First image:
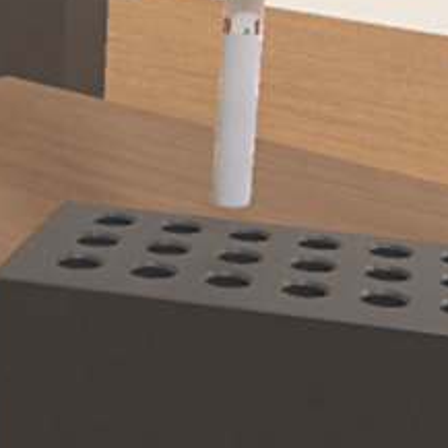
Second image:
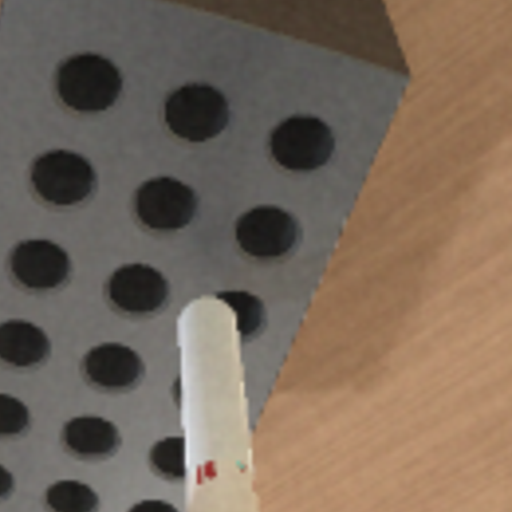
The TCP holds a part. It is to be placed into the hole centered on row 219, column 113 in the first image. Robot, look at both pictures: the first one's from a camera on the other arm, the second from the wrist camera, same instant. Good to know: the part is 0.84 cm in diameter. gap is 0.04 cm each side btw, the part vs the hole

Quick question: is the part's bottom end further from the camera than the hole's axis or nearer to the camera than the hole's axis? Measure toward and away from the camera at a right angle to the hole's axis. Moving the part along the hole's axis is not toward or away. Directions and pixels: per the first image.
Nearer

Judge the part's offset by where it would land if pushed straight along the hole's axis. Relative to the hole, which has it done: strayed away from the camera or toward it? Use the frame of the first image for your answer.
toward

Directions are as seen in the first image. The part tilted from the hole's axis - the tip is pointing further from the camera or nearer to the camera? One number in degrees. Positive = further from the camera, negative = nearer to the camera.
-3.6

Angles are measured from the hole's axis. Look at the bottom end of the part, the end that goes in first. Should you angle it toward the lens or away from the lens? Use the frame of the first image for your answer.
away
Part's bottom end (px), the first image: (230, 203)
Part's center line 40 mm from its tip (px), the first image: (243, 15)
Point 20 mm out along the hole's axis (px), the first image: (117, 133)
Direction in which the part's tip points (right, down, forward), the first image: [-0.04, 0.94, 0.34]
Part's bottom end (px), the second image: (207, 318)
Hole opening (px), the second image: (302, 146)
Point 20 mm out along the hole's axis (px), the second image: (310, 213)
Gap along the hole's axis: 8 mm
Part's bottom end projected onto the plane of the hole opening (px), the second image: (208, 288)
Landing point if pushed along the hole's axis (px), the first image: (227, 239)

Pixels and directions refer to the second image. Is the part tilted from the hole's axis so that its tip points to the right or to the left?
Left

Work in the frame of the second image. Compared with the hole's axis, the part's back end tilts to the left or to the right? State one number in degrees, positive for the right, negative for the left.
3.7

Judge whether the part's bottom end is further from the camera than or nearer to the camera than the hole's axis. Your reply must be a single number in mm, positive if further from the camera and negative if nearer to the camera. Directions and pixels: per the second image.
24

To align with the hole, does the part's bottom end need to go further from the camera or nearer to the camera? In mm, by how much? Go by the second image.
Nearer, 24 mm
